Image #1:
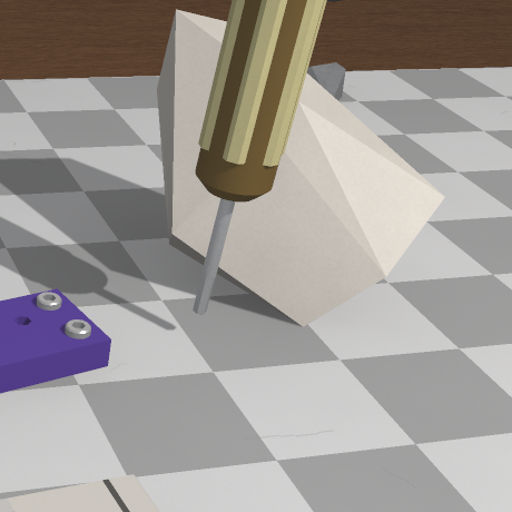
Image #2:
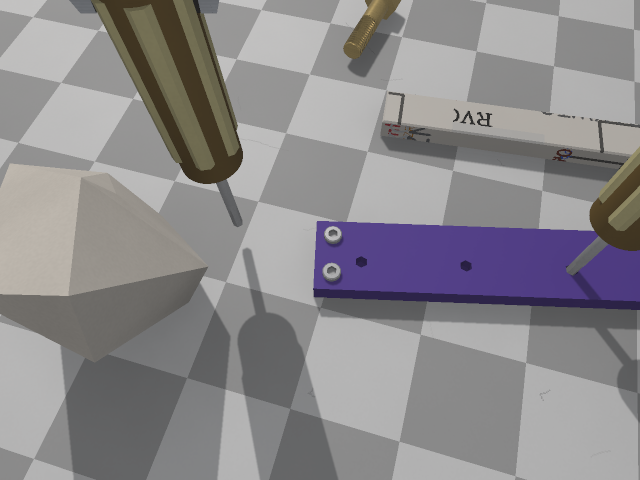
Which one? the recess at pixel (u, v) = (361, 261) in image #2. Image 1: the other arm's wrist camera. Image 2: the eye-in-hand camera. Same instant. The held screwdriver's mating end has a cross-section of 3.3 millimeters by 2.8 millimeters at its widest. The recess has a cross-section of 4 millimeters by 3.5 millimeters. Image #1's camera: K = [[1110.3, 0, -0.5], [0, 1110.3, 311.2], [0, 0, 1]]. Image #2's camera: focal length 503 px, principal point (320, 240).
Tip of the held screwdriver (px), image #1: (199, 311)
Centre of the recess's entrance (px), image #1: (22, 320)
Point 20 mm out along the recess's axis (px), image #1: (29, 242)
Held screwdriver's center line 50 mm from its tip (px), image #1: (251, 109)
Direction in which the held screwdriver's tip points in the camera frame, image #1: [-0.13, 0.85, 0.50]
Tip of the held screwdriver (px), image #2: (238, 223)
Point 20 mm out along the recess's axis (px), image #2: (366, 231)
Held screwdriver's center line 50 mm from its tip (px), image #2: (195, 116)
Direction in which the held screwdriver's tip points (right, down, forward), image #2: [0.07, 0.49, 0.87]
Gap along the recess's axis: 0 mm
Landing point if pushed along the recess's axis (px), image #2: (238, 223)
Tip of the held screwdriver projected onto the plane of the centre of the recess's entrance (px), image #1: (199, 312)
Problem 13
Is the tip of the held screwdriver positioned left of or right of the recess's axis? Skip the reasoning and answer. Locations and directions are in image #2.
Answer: Left
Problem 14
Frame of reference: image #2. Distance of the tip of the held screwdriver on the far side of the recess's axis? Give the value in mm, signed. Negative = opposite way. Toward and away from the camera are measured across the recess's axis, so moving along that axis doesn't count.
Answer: 18
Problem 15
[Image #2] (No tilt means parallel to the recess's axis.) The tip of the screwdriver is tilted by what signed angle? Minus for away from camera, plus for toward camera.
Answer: +2°
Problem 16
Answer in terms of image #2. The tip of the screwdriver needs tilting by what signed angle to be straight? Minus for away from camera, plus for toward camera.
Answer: -2°
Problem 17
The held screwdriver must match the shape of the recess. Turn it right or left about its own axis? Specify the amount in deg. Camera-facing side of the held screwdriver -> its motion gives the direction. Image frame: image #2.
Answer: Left, 2°
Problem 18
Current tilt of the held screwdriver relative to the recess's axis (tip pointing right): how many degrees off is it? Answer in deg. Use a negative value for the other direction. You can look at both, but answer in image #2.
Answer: 4
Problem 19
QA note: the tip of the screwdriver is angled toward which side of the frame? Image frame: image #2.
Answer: Right
